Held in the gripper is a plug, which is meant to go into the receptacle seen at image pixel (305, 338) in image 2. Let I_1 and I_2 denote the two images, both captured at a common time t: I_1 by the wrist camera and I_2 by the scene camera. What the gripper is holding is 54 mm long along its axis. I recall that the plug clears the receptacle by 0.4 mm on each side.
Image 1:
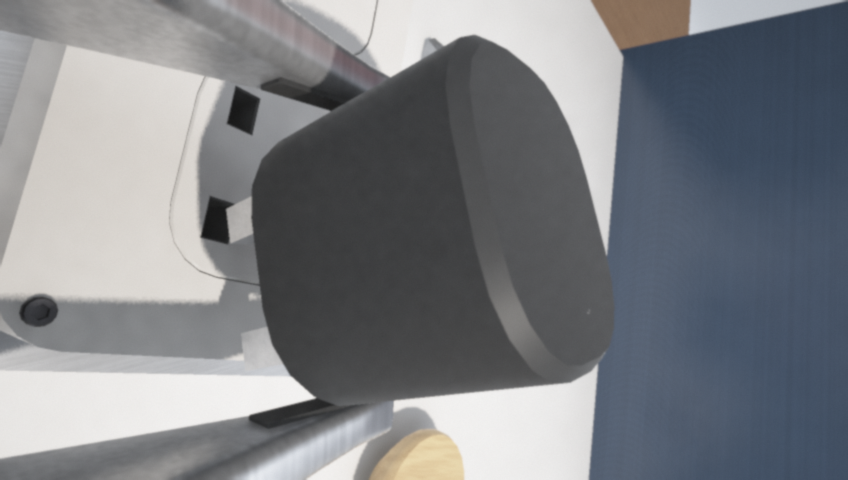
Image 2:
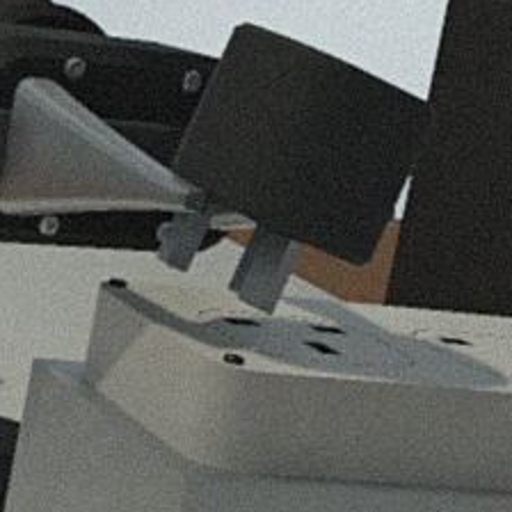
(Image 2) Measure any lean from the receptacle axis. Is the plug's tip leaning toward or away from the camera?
It's leaning toward the camera.

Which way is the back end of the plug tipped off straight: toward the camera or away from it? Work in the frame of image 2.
The back end is tipped away from the camera.

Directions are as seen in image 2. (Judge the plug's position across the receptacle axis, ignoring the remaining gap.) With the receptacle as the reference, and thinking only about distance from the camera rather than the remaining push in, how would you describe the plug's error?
Closer to the camera than the target

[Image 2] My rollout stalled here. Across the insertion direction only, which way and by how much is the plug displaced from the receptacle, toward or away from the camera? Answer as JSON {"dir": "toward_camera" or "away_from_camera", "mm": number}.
{"dir": "toward_camera", "mm": 12.4}

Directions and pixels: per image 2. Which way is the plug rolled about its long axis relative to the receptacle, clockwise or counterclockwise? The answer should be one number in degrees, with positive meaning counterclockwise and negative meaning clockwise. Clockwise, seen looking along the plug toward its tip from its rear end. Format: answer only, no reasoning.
11

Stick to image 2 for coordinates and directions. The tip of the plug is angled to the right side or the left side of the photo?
It is angled to the left side.
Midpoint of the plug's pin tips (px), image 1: [287, 286]
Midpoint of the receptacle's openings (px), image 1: [273, 180]
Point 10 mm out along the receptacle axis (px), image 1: [304, 177]
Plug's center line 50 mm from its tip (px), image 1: [523, 211]
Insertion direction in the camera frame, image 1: [-0.79, -0.01, 0.61]
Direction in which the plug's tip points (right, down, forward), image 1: [-0.80, 0.25, 0.55]
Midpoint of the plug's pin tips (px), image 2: [232, 295]
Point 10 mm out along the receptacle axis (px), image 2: [314, 294]
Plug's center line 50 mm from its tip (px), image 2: [330, 82]
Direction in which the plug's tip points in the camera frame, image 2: [-0.41, 0.91, 0.04]
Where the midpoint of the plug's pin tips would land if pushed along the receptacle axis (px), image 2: [225, 333]
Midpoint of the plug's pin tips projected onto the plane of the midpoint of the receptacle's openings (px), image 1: [261, 283]
